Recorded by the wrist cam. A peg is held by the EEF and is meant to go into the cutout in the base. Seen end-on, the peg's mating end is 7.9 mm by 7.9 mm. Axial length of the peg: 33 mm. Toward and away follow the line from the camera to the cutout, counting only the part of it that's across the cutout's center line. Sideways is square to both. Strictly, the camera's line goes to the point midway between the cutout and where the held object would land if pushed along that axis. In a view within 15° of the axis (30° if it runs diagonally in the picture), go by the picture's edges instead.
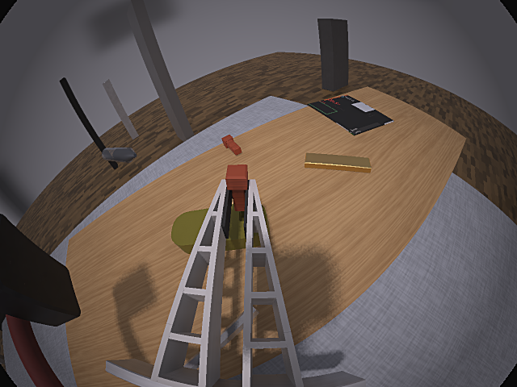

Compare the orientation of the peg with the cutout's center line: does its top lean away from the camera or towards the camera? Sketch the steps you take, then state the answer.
If it were straight, the peg would be seen about 40° from end-on
It's seen about 36° from end-on
Its top leans 40 - 36 = 4° towards the camera, so its tip points away from the camera
So: Towards
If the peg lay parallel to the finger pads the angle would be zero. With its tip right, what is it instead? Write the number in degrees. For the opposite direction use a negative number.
0
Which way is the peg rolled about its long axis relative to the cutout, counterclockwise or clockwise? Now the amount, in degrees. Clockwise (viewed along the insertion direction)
Clockwise, 5°
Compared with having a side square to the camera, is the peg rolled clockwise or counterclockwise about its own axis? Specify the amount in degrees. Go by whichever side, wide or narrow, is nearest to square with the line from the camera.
Clockwise, 9°
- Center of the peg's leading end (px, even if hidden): (240, 206)
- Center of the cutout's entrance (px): (244, 215)
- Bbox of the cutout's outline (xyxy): [238, 209, 251, 221]
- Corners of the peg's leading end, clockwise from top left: (236, 202), (246, 202), (245, 211), (235, 211)
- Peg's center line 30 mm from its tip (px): (237, 174)
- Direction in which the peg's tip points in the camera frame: [0.00, 0.64, 0.77]
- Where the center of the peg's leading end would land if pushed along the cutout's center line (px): (244, 214)
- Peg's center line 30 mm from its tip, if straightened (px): (227, 174)
